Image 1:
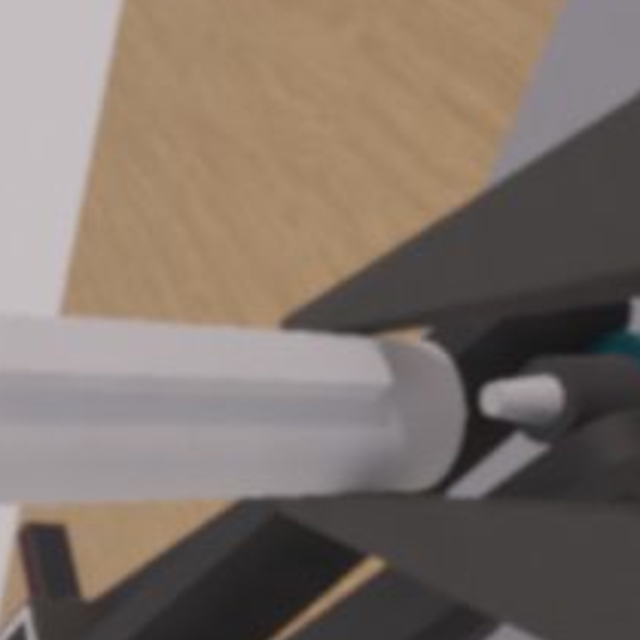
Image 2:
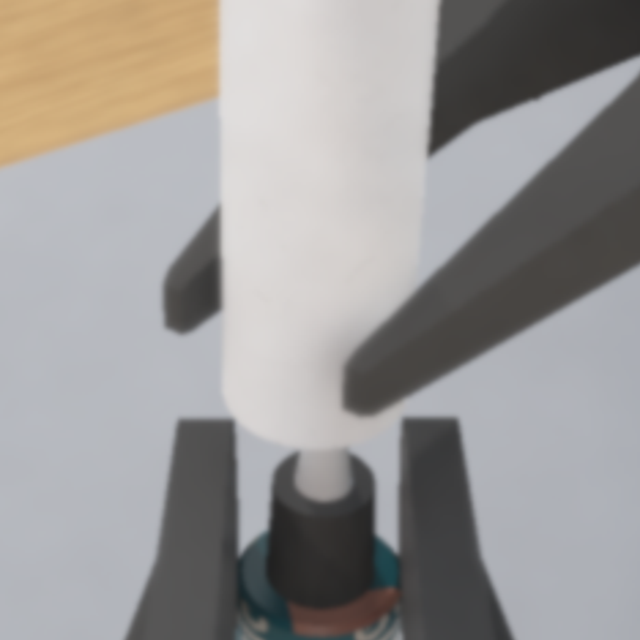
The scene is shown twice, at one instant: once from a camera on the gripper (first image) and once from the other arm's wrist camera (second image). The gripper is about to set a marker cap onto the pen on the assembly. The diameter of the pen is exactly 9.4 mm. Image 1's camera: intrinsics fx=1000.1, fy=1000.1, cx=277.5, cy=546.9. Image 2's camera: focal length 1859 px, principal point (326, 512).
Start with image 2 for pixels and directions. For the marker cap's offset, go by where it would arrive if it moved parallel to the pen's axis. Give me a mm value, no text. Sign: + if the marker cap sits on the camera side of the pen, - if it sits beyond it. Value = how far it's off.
4

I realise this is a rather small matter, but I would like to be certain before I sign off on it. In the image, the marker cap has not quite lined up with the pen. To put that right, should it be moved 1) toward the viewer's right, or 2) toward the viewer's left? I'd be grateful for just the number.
1

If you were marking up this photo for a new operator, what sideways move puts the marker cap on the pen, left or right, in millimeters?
Right, 1 mm
